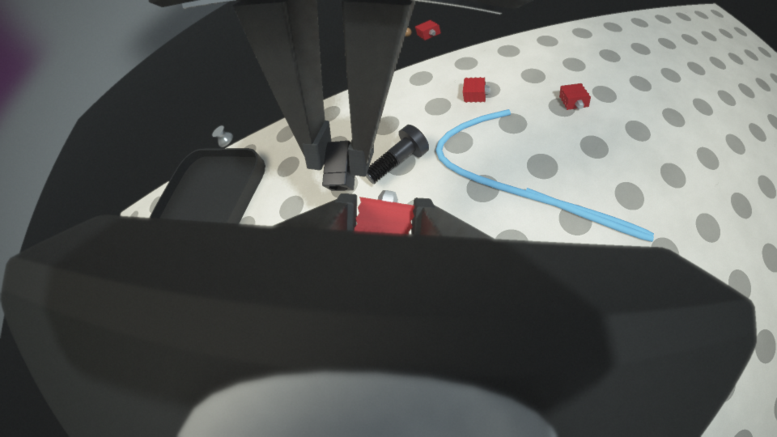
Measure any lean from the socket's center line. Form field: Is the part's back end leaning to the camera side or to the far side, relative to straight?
The back end leans 8° to the far side.

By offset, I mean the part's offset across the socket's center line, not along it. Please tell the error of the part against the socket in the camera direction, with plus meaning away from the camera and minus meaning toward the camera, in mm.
-16.9 mm

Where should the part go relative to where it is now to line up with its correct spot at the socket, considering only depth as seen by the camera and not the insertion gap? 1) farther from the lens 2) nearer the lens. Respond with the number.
1

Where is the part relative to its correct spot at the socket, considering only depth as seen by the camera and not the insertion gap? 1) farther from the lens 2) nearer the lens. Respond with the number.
2

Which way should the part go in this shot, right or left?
It should go left.

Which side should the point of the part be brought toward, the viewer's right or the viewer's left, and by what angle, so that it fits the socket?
The viewer's left, 5°

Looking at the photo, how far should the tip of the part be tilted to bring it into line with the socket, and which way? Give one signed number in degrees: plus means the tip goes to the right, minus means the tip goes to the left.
-5°

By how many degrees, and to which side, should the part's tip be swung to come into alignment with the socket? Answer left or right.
5 degrees, left
